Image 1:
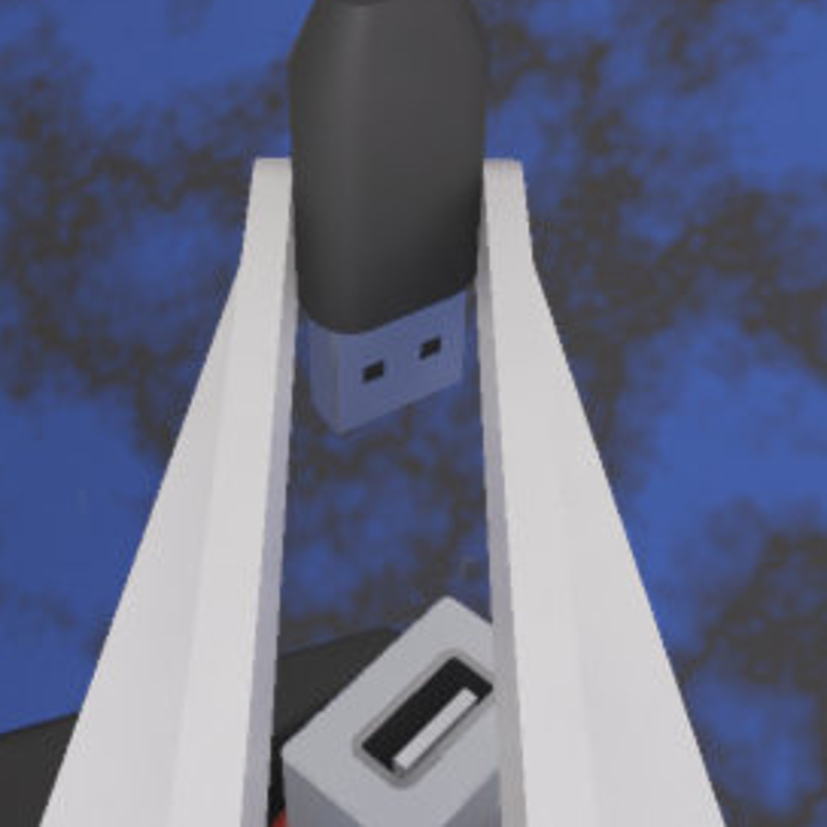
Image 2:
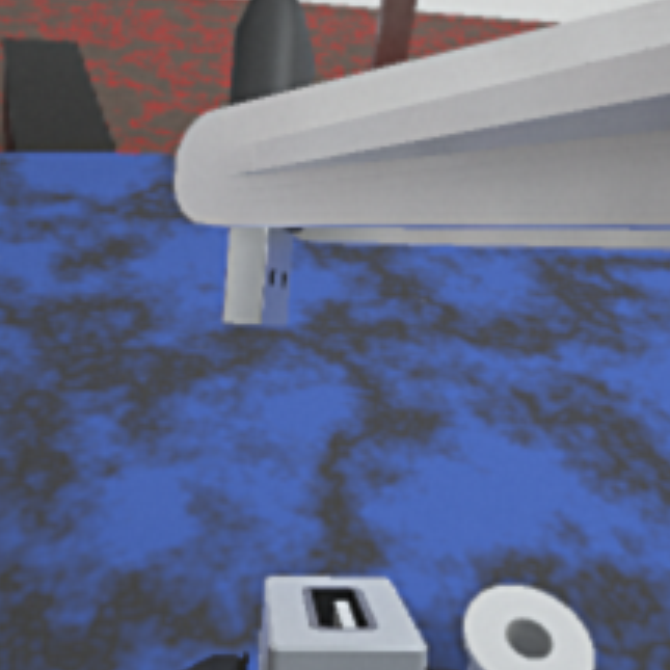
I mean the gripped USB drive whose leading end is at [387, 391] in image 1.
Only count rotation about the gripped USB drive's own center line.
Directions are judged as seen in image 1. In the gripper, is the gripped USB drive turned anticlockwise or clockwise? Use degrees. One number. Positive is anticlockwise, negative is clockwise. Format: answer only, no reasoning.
31
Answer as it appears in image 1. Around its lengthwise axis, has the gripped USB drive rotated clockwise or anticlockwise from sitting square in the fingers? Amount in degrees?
31° anticlockwise
